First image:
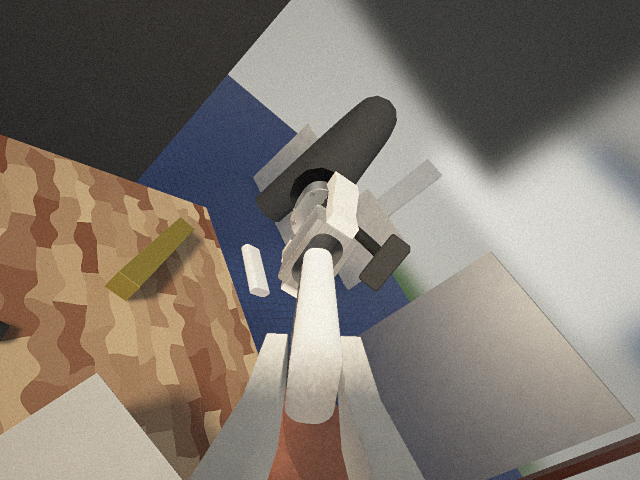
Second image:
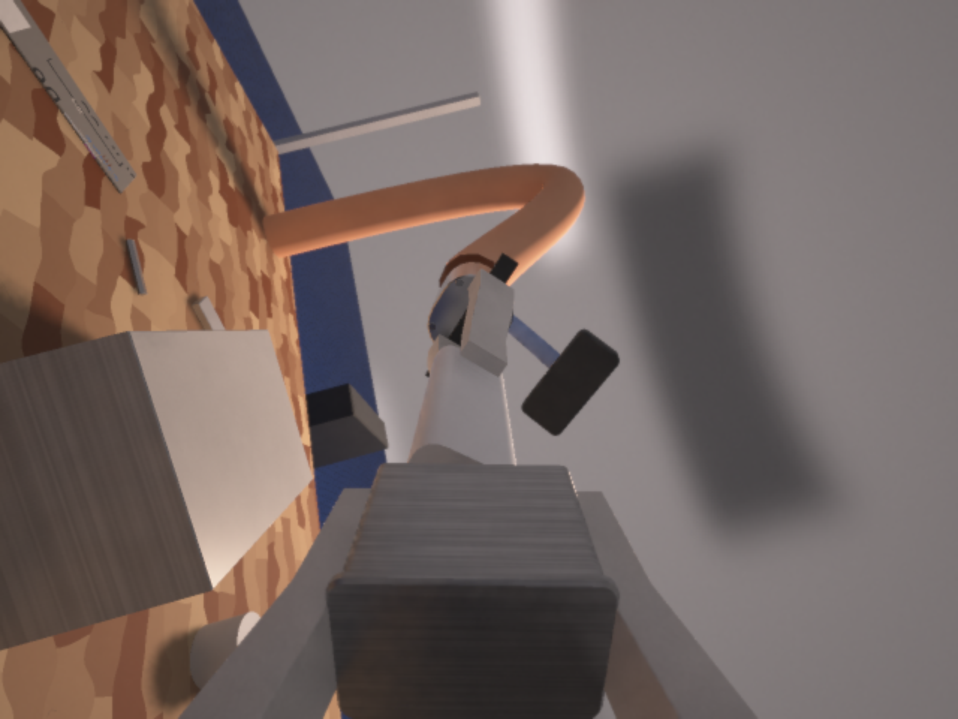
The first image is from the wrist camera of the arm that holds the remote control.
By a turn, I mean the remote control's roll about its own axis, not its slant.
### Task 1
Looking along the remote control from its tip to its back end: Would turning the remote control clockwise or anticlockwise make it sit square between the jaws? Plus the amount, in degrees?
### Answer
4° clockwise

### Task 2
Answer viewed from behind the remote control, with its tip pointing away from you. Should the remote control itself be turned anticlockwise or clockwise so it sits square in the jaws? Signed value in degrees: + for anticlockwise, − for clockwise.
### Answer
4

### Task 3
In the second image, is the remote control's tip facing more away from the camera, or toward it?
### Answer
Toward

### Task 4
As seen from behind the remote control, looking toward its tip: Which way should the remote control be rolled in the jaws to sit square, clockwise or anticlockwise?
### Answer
Anticlockwise
